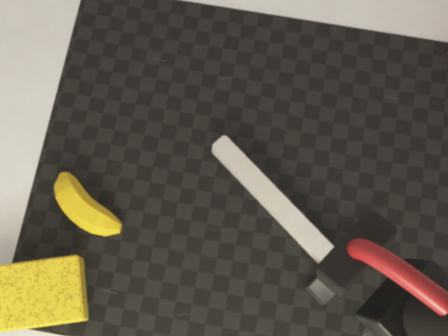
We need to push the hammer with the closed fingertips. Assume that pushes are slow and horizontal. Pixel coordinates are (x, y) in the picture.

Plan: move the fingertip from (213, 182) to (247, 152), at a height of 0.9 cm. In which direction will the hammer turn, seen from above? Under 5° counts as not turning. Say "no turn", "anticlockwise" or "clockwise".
clockwise
